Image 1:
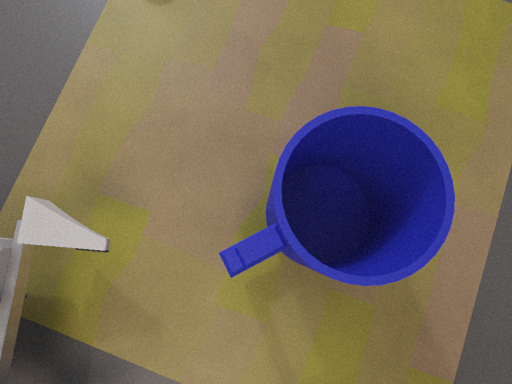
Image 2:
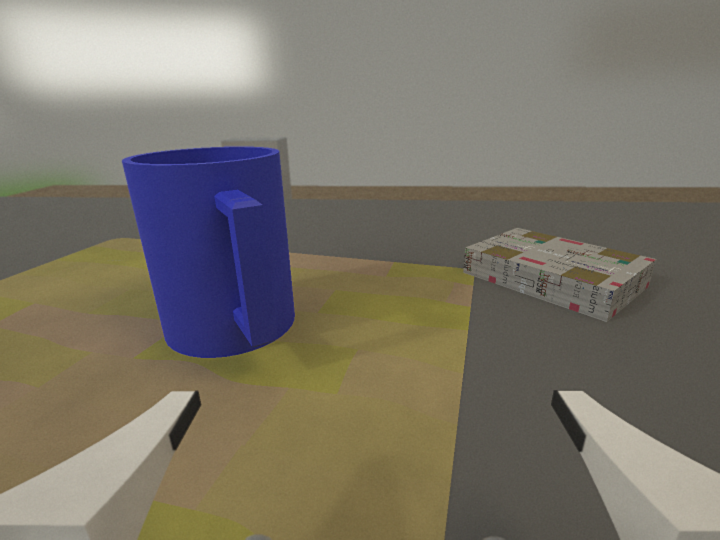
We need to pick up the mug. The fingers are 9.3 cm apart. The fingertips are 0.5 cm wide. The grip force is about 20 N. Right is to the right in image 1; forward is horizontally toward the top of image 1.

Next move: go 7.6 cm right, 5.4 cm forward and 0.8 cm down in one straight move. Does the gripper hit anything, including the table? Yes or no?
No
